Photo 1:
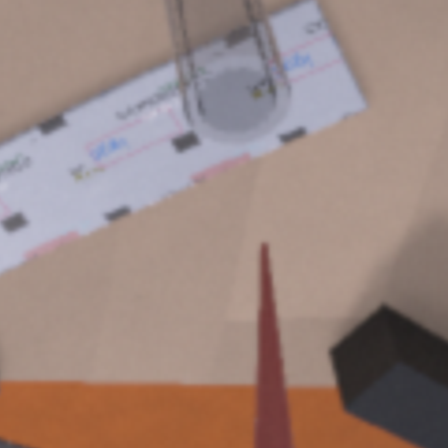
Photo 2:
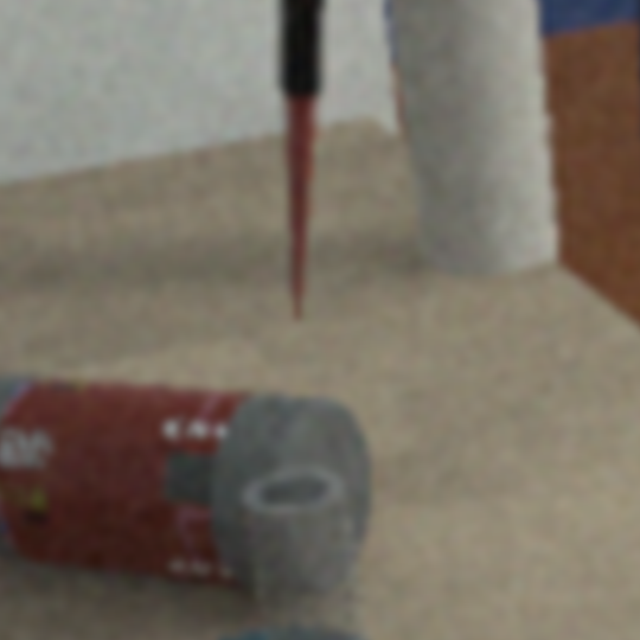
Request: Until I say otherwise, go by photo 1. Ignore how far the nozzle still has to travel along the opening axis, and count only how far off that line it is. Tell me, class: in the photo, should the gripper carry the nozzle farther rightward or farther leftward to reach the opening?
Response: It should carry it farther rightward.
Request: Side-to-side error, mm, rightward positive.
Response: -1.1 mm
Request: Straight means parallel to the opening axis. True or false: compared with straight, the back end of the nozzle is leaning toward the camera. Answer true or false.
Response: false
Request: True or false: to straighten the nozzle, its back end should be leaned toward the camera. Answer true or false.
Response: true
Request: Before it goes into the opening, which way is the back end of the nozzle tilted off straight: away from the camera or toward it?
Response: The back end is tilted 6° away from the camera.
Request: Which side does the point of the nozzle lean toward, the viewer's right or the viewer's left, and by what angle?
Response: The viewer's right, 8°
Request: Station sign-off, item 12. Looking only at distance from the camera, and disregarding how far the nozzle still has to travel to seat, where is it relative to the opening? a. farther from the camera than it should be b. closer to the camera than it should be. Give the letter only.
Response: a
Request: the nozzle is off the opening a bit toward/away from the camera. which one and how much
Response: away, 4.8 mm
